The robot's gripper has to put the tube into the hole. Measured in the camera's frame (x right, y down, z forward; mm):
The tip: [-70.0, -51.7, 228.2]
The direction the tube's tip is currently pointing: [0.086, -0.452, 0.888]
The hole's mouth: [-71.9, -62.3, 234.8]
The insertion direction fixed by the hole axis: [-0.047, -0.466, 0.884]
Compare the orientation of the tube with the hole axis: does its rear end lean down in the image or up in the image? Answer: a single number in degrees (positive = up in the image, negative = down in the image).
1

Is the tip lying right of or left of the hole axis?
Right

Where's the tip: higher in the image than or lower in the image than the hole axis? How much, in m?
Lower, 0.0063 m

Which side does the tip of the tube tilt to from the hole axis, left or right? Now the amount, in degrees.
Right, 8°
